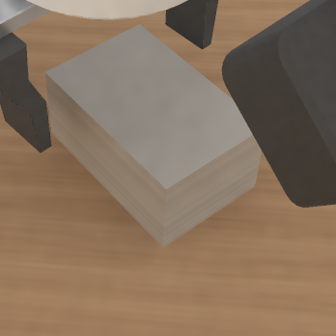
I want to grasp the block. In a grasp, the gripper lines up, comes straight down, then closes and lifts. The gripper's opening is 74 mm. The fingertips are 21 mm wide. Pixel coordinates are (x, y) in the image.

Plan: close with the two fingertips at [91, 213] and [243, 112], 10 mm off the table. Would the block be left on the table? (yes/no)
no
